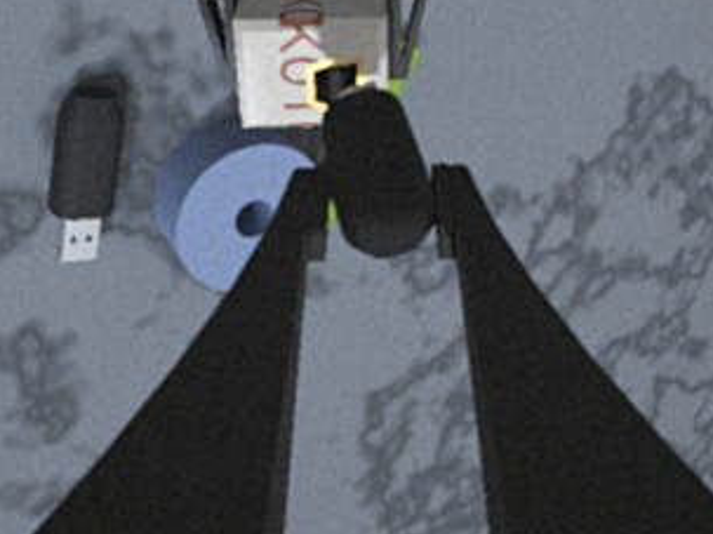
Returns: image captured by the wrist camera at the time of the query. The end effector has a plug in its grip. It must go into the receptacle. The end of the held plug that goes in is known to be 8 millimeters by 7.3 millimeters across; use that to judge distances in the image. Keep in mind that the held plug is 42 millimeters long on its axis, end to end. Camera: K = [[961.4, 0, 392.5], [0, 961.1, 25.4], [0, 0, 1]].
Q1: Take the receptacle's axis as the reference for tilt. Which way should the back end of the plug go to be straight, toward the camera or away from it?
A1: Away from the camera, by 9.6°.
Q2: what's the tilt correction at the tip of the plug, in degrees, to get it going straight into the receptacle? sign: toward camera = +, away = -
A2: +9.6°
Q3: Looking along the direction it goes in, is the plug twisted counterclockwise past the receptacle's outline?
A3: Yes.
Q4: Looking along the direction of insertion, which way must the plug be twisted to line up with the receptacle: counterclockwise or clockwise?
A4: clockwise
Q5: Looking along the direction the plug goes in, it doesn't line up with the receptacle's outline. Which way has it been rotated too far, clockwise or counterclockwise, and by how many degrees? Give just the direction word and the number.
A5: counterclockwise 12.6
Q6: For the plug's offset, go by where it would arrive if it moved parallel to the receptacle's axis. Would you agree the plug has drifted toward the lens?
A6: Yes
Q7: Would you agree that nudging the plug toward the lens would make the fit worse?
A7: Yes
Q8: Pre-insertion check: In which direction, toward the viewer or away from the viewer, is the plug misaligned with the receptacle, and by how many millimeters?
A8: Toward the viewer, 2.2 mm
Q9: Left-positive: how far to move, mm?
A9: 4.3 mm
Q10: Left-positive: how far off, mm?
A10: -4.3 mm
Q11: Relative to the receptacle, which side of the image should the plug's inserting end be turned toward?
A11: Right
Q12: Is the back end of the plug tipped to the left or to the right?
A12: right
